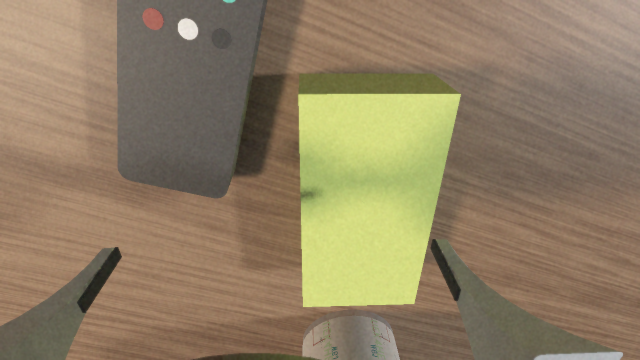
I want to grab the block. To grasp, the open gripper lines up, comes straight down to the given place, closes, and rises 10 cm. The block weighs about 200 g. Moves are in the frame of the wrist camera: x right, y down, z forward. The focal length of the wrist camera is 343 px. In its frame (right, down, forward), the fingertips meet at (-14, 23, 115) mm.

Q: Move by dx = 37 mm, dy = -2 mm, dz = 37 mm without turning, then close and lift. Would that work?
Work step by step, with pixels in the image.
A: Open fingertips: (254, 230) and (487, 224)
Their height above the table: 36 mm
Way in: clear.
Between the pads: nothing. They close 5 mm short of it.
Answer: No

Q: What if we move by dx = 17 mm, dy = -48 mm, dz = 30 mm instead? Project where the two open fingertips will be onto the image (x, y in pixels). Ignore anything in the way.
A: (202, 122) and (448, 119)
